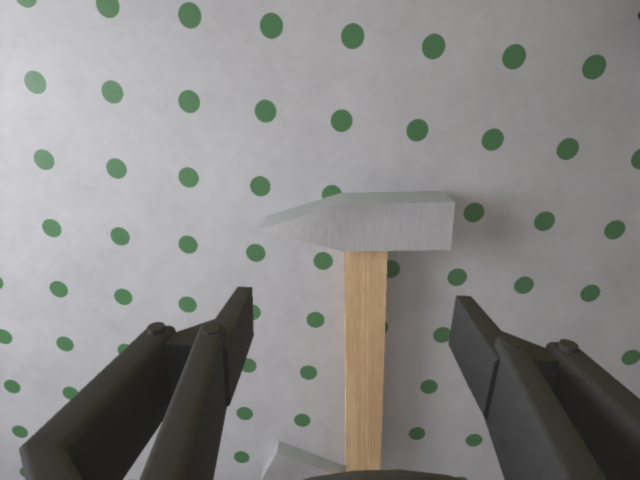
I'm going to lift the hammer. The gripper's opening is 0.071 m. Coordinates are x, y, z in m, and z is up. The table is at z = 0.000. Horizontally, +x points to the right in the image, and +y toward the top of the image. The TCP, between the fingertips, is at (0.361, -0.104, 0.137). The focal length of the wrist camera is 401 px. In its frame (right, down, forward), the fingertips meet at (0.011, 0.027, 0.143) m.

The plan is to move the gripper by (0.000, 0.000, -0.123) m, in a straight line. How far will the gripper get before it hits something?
About 0.107 m
